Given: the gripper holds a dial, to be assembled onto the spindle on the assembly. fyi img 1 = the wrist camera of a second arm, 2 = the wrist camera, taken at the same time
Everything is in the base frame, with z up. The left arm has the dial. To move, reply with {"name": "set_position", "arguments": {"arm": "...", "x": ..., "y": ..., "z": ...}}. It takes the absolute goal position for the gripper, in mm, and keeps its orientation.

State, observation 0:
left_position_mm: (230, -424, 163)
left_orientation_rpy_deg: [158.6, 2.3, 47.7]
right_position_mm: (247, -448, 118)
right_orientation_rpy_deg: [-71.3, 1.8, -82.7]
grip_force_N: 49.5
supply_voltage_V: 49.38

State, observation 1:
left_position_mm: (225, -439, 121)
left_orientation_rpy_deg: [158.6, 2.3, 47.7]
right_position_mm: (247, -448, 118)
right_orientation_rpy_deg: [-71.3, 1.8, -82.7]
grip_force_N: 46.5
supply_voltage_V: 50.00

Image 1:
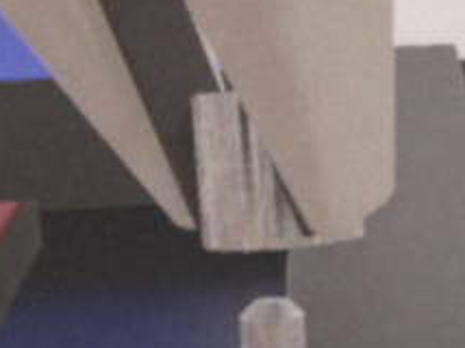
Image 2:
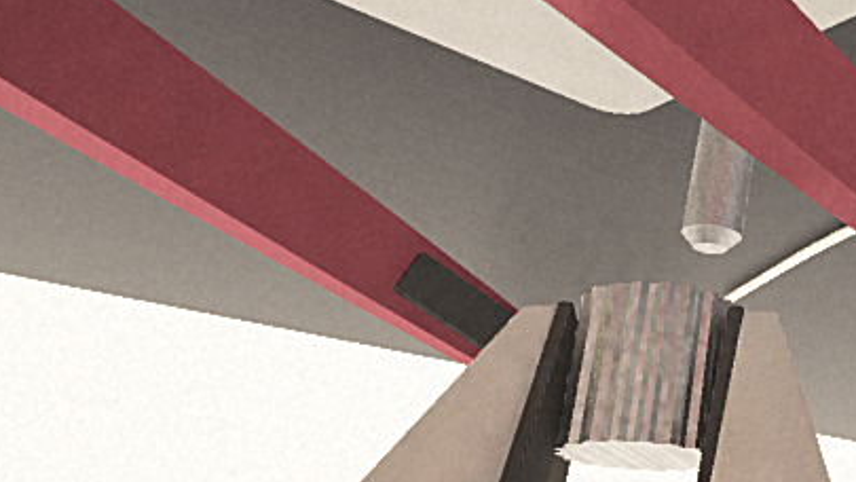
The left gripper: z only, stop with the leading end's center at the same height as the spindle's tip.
{"name": "set_position", "arguments": {"arm": "left", "x": 225, "y": -439, "z": 115}}
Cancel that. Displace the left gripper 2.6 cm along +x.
{"name": "set_position", "arguments": {"arm": "left", "x": 251, "y": -439, "z": 121}}
